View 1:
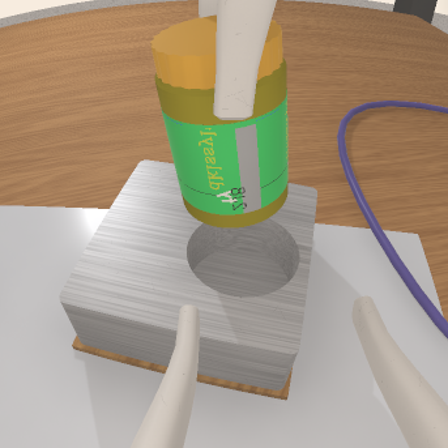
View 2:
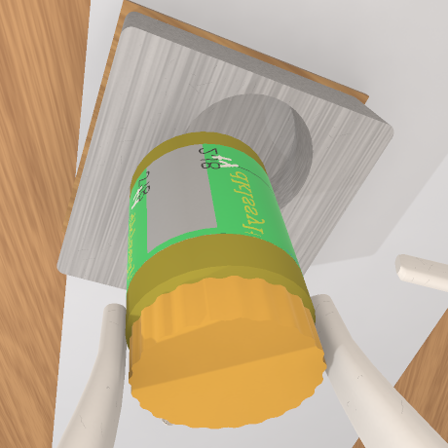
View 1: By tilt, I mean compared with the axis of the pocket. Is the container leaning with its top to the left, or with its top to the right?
Top to the left

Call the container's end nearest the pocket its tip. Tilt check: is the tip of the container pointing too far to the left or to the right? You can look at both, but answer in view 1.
right

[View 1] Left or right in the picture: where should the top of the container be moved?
Right

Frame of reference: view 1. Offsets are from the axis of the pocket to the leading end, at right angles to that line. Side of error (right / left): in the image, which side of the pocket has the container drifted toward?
Left

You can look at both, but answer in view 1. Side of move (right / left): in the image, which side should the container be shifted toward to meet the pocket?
Right

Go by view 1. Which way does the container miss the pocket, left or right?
left

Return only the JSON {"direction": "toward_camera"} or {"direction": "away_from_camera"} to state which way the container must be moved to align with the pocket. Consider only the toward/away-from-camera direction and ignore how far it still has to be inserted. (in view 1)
{"direction": "toward_camera"}

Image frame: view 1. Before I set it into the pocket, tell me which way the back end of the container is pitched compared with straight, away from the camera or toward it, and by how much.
Toward the camera by 2°

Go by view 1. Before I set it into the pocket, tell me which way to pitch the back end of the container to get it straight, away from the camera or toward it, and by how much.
Away from the camera by 2°
